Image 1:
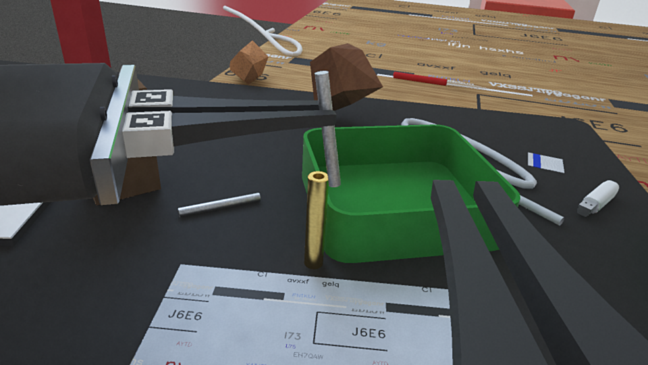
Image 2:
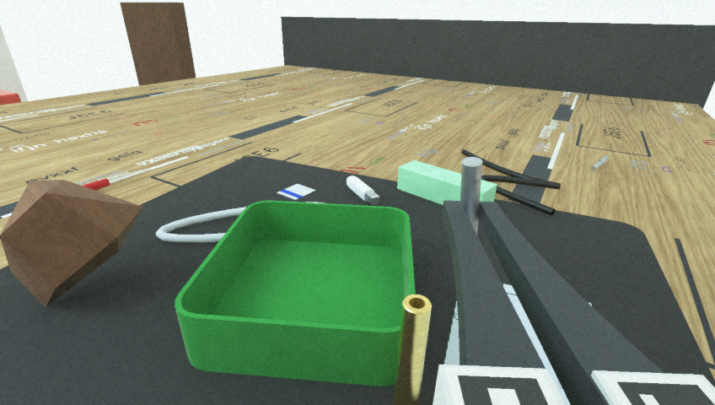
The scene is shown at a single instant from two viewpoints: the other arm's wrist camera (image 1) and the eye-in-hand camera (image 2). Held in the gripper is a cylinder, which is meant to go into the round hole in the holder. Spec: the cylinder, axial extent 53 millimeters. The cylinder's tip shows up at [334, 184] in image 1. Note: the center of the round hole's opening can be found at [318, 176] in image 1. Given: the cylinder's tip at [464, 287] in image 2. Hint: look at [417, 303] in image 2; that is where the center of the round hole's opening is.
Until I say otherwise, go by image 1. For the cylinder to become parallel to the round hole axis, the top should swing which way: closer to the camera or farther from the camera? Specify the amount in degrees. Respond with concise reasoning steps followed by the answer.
If it were straight, the cylinder would be seen about 59° from end-on
It's seen about 64° from end-on
Its top leans 64 - 59 = 5° farther from the camera, so its leading end points closer to the camera
=> closer, 5°
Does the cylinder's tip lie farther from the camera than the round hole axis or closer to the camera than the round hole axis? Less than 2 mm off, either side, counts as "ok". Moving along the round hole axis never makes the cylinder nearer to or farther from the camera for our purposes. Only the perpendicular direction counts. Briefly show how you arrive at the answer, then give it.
Image 1: leading end at [334, 184], round hole at [318, 176]
Image 2: leading end at [464, 287], round hole at [417, 303]
Let g be the gap along the axis, d the offset away from image 1's camera, and s the offset to the right in image 1
s ≈ 8.1 mm
In image 1 it looks -3.4 mm out along the axis: 0.86 g + 0.5 d - 0.01 s = -3.4
In image 2 it looks 16.7 mm across the axis (right is positive): -0.99 d + 0.11 s = 16.7
Solving: g = 5.4 mm, d = -16.0 mm
=> closer
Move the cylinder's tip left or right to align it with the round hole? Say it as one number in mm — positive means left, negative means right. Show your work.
Leading end at [334, 184], round hole at [318, 176]
Gap along the axis ≈ 5.5 mm
Pushed straight in, it lands at [334, 194]
Its miss has a component of 16.6 px right
Scale that way ≈ 2.03 px/mm
Offset = 16.6 / 2.03 = 8.2 mm
=> 8.2
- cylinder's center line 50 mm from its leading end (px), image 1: [322, 79]
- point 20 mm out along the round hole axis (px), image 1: [320, 140]
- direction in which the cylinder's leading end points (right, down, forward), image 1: [0.12, 0.89, 0.43]
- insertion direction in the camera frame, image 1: [-0.06, 0.86, 0.51]
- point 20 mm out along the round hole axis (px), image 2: [422, 258]
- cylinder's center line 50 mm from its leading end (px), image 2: [471, 170]
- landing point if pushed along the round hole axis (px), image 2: [462, 298]
